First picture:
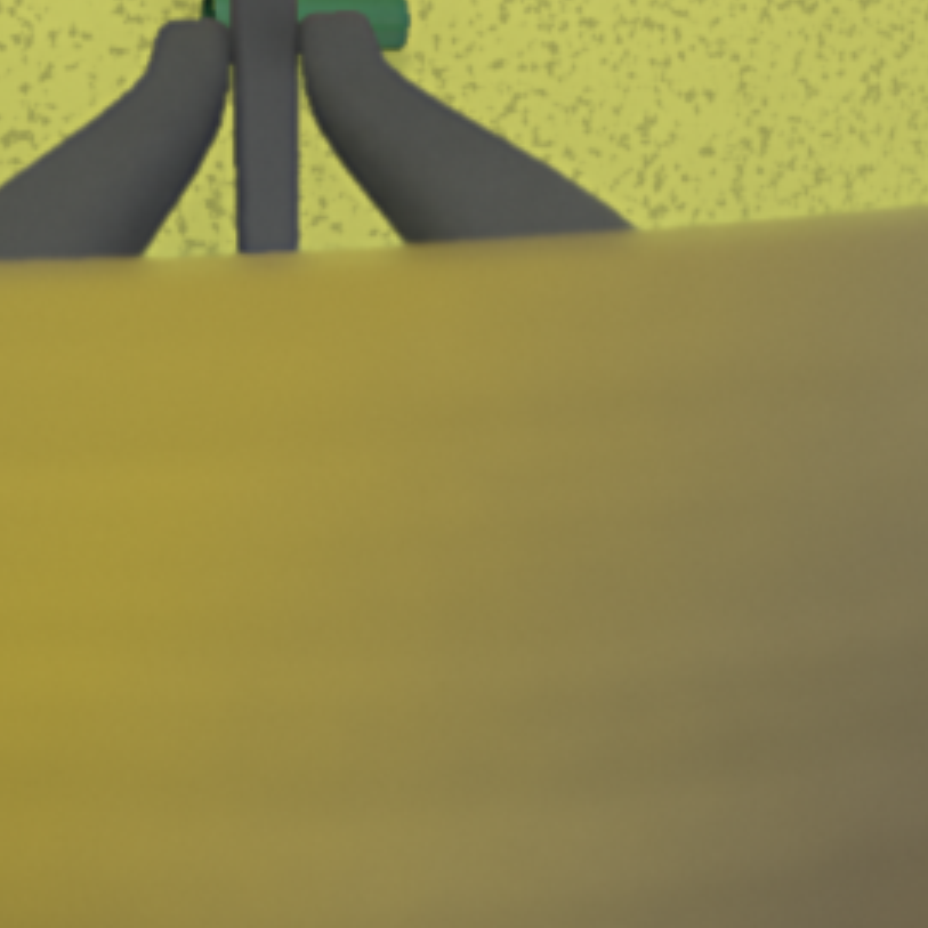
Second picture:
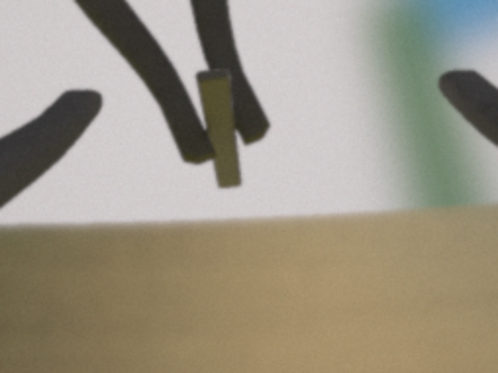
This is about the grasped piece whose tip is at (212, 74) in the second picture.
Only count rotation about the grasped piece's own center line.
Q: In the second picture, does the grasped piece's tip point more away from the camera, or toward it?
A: Toward

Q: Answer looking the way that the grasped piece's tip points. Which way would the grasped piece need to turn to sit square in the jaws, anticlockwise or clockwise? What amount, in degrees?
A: 18 deg clockwise

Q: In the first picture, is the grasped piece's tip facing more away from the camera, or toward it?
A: Away
